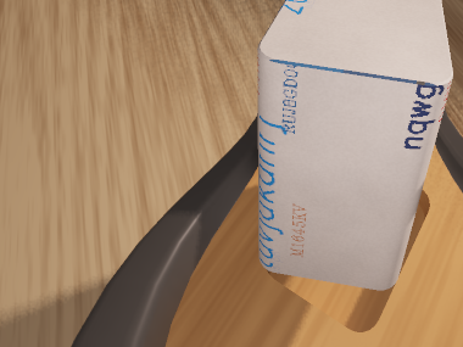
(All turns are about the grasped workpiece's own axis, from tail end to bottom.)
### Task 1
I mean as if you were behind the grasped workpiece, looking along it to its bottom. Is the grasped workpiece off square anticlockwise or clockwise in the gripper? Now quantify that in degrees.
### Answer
clockwise, 6 degrees

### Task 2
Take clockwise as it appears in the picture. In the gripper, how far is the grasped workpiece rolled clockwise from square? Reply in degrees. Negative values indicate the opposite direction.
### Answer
6

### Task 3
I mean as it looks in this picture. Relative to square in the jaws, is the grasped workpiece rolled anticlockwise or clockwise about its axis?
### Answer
clockwise

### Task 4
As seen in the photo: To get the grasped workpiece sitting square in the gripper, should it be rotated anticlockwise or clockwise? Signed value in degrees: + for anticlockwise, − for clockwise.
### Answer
6
